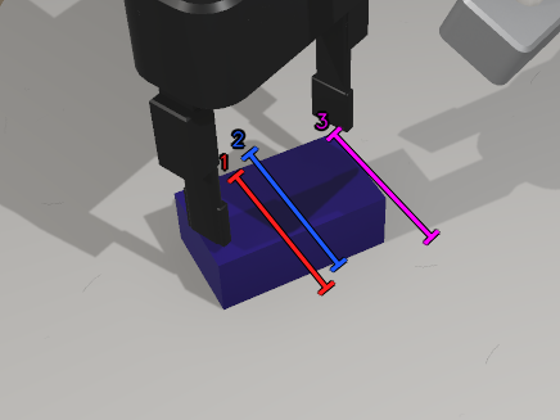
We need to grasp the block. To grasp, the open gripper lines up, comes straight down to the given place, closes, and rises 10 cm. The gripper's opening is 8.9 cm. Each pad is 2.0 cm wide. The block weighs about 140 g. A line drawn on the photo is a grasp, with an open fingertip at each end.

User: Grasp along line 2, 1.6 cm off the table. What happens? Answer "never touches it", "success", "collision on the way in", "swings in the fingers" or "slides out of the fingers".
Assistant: success
